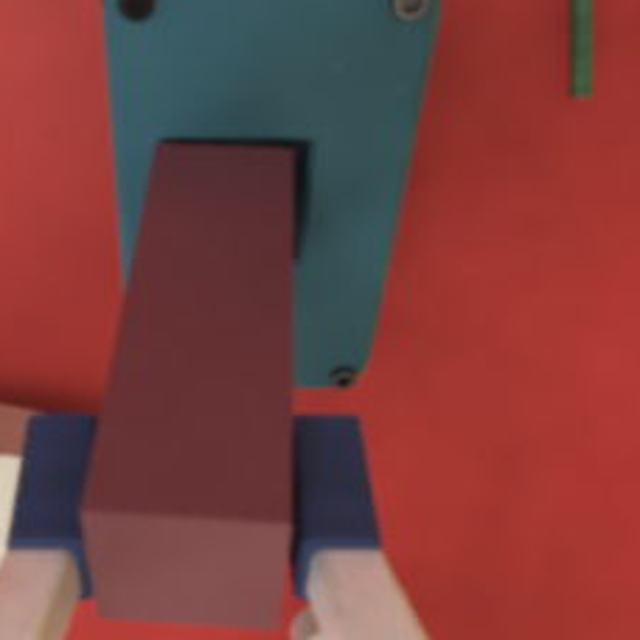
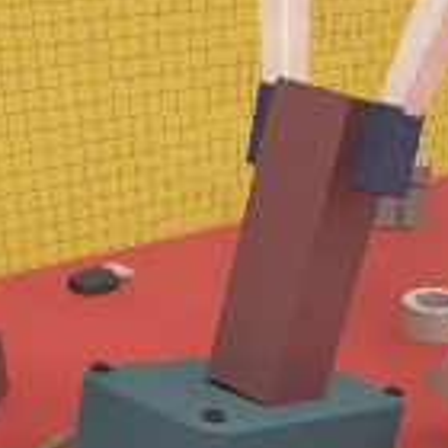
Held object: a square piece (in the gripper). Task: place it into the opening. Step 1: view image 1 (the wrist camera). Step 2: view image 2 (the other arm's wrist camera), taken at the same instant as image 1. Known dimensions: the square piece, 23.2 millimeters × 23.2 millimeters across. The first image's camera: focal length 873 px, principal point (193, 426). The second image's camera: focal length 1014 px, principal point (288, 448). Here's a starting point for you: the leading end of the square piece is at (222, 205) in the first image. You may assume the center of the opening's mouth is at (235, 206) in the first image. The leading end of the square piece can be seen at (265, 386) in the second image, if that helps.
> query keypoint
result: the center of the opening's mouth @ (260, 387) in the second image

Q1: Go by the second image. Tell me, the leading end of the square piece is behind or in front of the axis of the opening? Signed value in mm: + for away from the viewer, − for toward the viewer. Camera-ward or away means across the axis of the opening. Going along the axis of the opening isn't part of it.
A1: -2.3

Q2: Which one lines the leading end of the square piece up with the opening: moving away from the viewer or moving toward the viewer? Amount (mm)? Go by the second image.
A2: away, 2.3 mm

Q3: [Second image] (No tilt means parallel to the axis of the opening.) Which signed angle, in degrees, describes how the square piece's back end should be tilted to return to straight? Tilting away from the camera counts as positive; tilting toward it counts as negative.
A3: +2.8°

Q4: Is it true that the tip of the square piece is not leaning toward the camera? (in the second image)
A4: Yes

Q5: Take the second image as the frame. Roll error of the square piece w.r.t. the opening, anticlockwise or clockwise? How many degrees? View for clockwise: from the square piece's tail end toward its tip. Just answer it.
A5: 0.0°

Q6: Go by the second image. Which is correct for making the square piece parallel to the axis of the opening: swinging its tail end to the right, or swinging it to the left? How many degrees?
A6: left, 3.5°
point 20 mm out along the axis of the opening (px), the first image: (239, 276)
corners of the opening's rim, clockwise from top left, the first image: (165, 143), (311, 143), (298, 262), (168, 262)
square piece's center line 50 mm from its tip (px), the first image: (202, 408)
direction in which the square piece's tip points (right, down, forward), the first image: [0.08, -0.74, 0.67]
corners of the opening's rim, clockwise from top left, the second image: (196, 377), (256, 371), (322, 397), (265, 405)
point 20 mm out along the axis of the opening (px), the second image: (274, 316)
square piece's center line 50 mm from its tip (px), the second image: (313, 203)
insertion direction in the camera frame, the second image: [-0.19, 0.93, 0.30]
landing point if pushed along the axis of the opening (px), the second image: (264, 390)
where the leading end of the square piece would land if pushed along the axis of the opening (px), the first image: (222, 201)
